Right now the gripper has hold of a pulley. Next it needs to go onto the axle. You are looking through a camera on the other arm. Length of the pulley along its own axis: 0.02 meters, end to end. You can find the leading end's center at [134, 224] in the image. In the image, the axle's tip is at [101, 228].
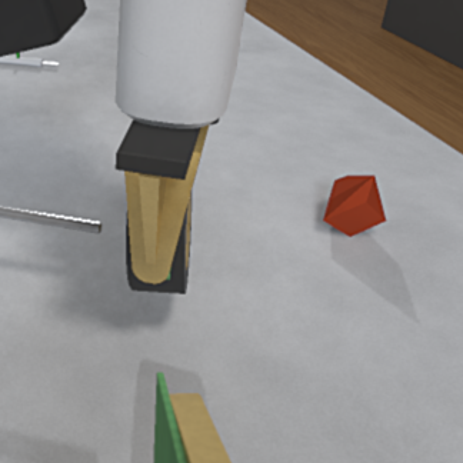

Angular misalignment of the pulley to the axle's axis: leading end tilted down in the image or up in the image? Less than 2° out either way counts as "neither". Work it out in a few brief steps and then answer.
Leading end at [134, 224]
10 mm back along its center line: [161, 225]
If it were straight, that would be at [161, 228]
The difference has a component of 3.0 px up in the image
At about 2.76 px/mm, that's 3.0 / 2.76 = 1.1 mm
Its tail end leans asin(1.1 / 10) = 6° that way, so its leading end points down in the image
Answer: Down

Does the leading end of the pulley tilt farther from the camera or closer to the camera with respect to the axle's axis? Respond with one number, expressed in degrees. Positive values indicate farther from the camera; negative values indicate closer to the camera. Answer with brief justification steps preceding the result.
If it were straight, the pulley would be seen about 83° from end-on
It's seen about 83° from end-on
Its tail end leans 83 - 83 = 0°
Answer: 0

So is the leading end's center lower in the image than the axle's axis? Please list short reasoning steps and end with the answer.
Leading end at [134, 224], axle at [101, 228]
Gap along the axis ≈ 12.0 mm
Pushed straight on, it lands at [102, 219]
Its miss has a component of 8.9 px up in the image
Scale that way ≈ 2.7 px/mm
Offset = 8.9 / 2.7 = 3.3 mm
Answer: No

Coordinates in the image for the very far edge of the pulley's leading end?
[141, 226]

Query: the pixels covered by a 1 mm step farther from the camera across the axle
0.5

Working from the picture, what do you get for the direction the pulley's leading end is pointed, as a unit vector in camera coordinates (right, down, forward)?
[-0.98, -0.04, 0.21]
